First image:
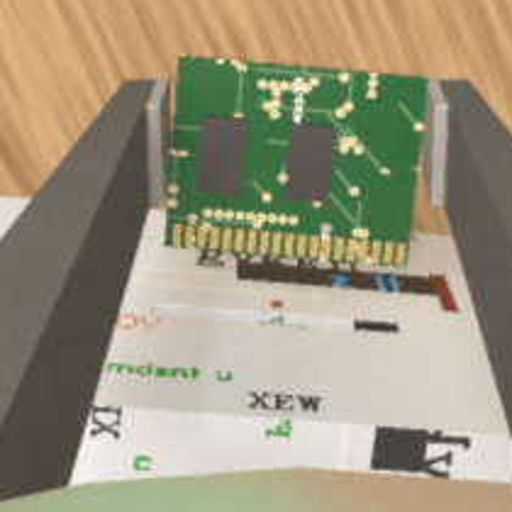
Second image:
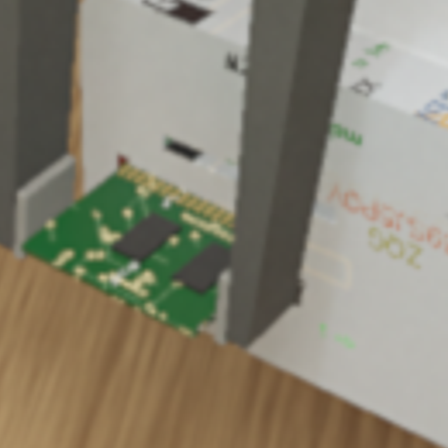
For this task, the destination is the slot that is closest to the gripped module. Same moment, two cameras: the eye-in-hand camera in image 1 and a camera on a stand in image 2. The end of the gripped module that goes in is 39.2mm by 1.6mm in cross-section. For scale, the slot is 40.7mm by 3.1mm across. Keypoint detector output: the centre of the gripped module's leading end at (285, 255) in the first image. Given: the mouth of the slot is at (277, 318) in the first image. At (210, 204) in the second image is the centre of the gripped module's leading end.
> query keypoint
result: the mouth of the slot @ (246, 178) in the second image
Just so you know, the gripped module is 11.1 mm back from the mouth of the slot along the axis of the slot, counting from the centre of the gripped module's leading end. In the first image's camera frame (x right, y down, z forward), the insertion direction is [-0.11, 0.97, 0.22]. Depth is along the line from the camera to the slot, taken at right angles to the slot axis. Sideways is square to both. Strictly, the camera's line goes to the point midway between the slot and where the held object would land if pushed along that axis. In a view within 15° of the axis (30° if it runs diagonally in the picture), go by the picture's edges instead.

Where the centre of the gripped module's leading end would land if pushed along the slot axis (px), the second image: (246, 178)
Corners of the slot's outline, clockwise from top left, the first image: (153, 304), (398, 323), (401, 333), (151, 313)
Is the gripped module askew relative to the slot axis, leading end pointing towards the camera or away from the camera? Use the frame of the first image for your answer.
Towards
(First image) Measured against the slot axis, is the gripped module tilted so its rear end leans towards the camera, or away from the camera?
Away
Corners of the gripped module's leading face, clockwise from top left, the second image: (127, 161), (296, 241), (296, 248), (127, 168)
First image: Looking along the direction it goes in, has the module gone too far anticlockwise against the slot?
No
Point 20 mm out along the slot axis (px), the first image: (291, 204)
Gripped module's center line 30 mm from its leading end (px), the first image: (303, 74)
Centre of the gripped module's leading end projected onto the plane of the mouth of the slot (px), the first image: (278, 318)
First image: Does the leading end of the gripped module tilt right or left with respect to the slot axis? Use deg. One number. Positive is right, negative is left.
1
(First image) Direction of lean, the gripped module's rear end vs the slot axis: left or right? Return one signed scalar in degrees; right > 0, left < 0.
-1
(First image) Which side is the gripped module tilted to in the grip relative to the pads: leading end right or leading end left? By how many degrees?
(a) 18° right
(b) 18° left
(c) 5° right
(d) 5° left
d
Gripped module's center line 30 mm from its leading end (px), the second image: (108, 287)
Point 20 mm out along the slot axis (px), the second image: (180, 225)
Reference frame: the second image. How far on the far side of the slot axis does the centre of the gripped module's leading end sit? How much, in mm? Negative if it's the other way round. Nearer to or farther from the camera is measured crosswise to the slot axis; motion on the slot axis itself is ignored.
0.1
